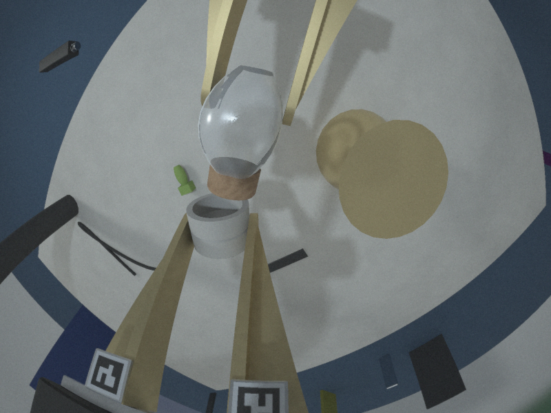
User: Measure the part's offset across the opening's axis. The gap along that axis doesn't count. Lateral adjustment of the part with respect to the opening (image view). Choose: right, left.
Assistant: Left
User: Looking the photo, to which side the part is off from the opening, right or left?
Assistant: Right
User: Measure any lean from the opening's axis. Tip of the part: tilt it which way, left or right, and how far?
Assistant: 14° to the right
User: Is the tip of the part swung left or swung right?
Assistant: It's swung left.
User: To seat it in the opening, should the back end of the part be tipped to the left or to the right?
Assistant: left
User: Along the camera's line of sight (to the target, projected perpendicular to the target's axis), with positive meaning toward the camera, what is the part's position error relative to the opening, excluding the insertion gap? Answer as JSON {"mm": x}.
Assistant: {"mm": 3.8}
